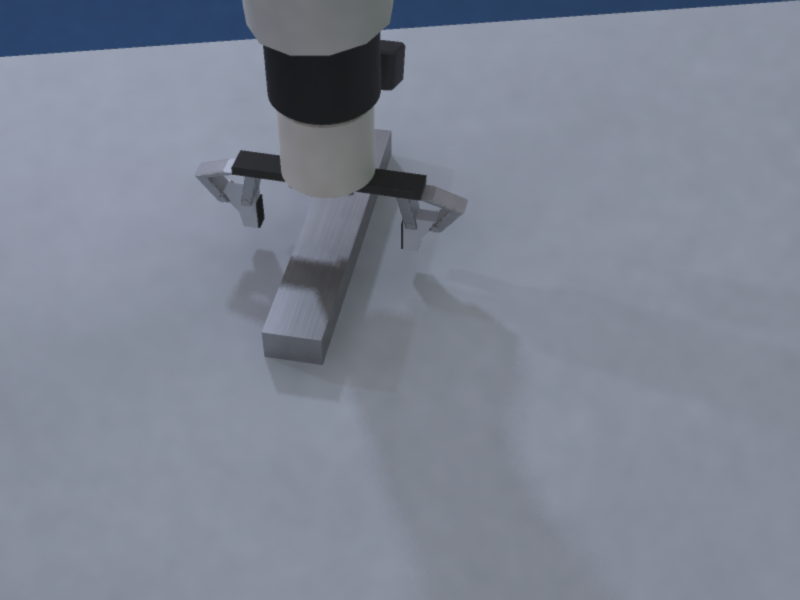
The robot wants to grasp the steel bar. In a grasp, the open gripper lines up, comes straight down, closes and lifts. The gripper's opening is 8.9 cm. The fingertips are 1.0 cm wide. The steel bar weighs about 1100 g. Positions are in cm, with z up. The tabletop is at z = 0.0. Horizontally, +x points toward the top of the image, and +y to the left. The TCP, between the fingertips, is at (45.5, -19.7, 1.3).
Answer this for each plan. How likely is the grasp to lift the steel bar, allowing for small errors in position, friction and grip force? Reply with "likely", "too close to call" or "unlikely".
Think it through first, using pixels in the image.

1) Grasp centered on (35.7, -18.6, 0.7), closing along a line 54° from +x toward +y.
Open fingertips: (246, 322) and (369, 391)
Their height above the table: 0.7 cm
Way in: clear.
The fingers overlap it by 1.3 cm from their tips.
They meet a corner or a slope.
That's too steep for friction to hold.
Answer: unlikely
